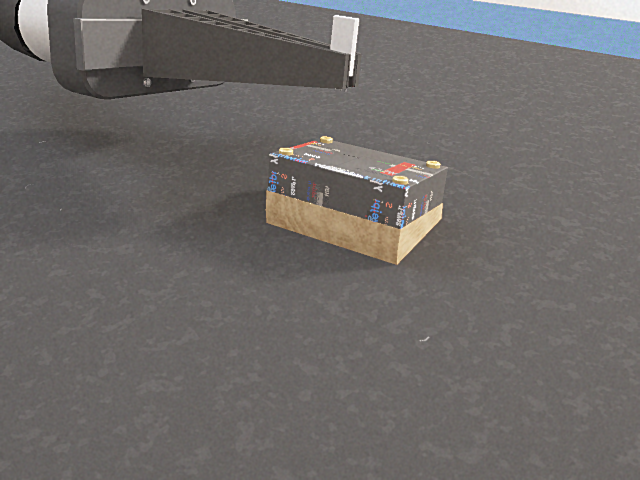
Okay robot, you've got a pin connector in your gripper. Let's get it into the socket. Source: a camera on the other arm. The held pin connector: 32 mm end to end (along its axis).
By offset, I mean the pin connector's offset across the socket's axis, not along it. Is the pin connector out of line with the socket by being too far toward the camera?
No
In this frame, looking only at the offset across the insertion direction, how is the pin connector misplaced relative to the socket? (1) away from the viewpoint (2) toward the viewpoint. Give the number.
1
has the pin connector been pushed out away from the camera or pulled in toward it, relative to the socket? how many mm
pushed out away from the camera, 3.5 mm
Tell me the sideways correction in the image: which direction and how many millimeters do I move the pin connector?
Right, 9.0 mm
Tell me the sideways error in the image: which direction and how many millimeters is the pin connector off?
Left, 9.0 mm
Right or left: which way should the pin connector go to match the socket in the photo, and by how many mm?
Right, 9.0 mm
